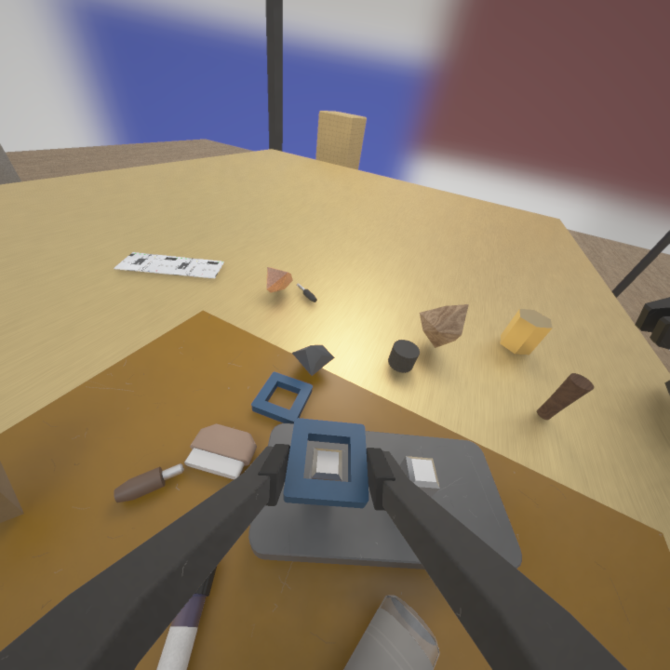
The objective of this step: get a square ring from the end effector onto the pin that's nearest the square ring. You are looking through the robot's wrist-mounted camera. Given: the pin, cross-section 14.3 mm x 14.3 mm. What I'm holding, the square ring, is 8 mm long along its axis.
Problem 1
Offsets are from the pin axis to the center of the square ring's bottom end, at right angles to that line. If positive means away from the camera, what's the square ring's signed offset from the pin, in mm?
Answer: -1.0 mm

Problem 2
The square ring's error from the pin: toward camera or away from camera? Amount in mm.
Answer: Toward camera, 1.0 mm.
